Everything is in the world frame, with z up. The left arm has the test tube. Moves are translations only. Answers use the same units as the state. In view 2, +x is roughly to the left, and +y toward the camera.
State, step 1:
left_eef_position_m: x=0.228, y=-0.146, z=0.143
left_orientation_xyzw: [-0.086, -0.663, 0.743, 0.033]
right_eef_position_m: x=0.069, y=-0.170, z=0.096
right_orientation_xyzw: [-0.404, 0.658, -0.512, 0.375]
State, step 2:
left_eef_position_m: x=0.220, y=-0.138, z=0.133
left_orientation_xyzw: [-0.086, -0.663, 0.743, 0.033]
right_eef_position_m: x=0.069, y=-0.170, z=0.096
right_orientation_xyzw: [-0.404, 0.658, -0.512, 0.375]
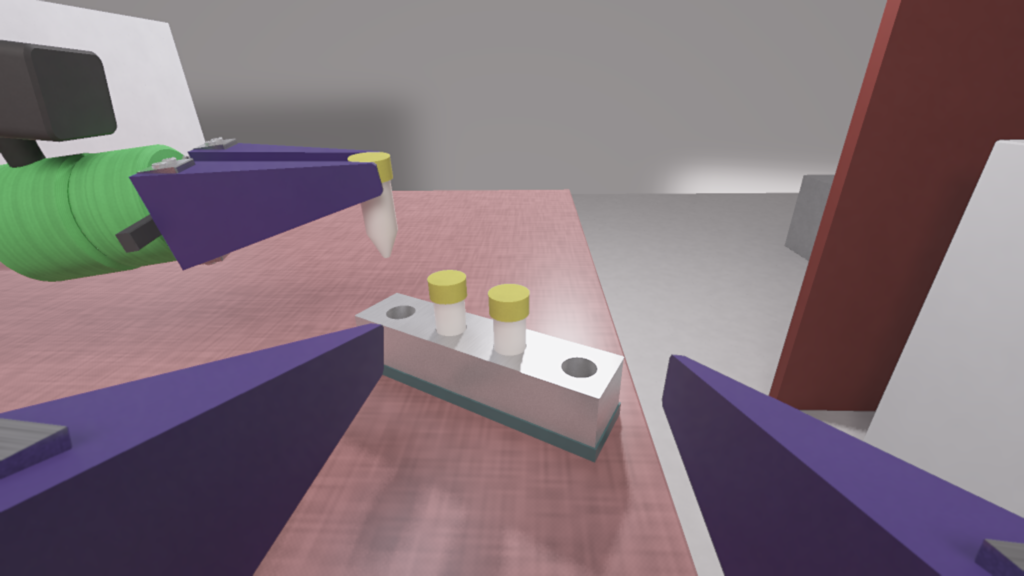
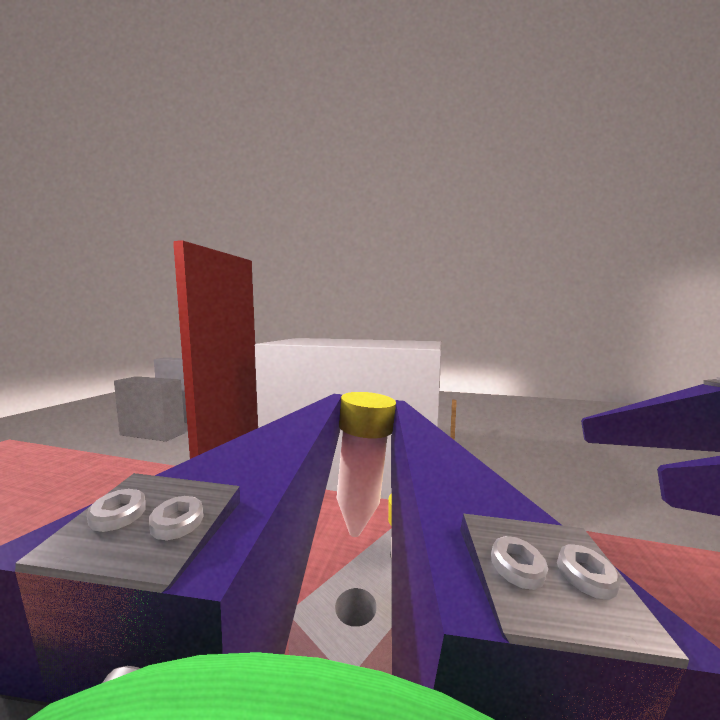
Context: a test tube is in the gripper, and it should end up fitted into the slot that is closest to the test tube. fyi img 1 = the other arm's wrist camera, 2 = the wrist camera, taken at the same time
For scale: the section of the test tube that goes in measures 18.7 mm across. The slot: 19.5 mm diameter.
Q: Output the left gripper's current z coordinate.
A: 0.133

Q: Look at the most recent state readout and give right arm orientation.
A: [-0.404, 0.658, -0.512, 0.375]

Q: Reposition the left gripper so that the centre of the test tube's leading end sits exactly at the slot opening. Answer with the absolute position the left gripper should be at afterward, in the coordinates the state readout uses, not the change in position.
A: x=0.219, y=-0.142, z=0.093

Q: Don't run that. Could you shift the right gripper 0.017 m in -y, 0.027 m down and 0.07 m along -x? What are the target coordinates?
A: x=-0.001, y=-0.187, z=0.069
